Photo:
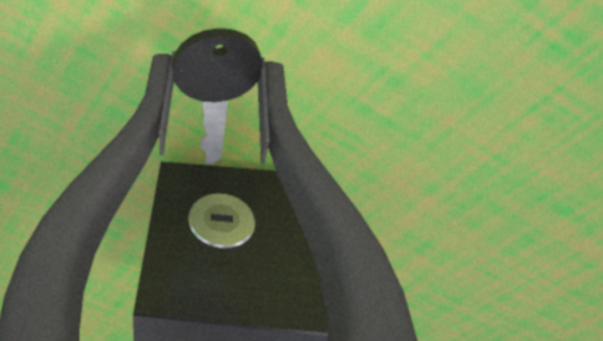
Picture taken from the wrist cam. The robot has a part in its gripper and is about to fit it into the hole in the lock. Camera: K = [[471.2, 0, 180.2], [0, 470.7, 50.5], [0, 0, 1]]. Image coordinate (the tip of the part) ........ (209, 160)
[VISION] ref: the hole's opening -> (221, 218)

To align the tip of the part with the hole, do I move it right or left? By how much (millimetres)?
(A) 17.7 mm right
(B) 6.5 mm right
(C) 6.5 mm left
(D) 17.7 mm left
B
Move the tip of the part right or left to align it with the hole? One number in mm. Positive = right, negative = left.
6.5
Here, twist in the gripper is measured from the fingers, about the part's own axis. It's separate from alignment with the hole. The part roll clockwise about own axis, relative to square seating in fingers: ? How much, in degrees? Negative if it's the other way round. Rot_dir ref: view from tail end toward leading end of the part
-9
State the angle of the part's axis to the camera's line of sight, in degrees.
36
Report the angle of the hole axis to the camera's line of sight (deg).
41
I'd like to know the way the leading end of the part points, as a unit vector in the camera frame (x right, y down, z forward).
[-0.01, 0.76, 0.65]
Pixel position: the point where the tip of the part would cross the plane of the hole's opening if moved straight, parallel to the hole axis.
(204, 218)
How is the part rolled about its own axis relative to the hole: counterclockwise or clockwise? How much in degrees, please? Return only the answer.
9° counterclockwise
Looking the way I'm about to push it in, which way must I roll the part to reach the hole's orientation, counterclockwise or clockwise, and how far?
Clockwise, 9°.
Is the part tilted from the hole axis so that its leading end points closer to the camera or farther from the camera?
farther
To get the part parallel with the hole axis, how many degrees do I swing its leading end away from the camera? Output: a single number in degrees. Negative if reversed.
-11
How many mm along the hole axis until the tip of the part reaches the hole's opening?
29.5 mm
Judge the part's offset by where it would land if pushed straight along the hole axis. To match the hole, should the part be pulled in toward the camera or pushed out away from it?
Pushed out
